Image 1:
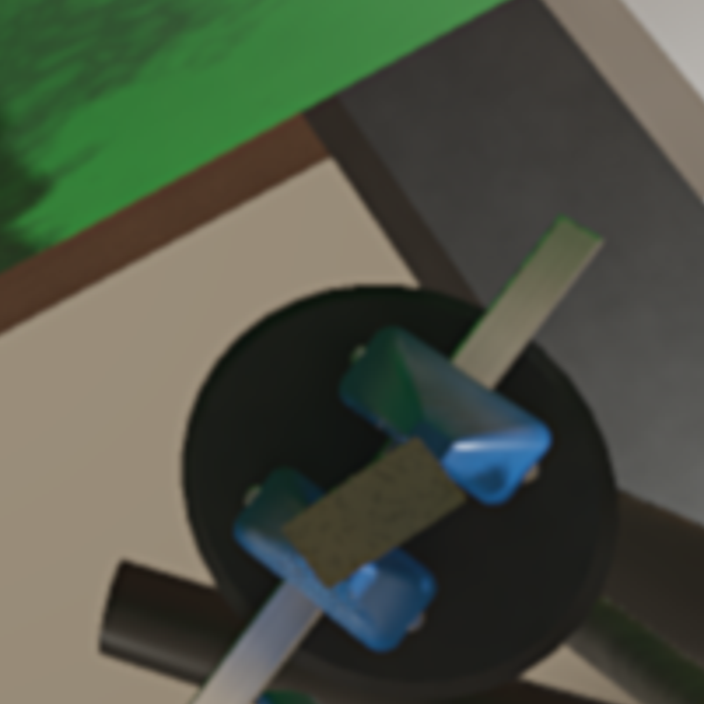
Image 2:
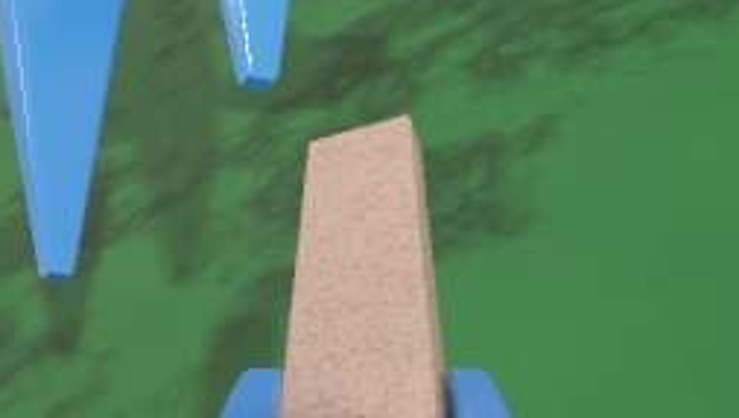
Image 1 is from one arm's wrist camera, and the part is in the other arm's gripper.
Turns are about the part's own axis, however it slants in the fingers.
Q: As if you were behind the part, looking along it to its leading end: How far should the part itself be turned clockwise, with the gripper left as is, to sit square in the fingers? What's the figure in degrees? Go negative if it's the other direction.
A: 17
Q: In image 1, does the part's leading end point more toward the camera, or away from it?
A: Toward
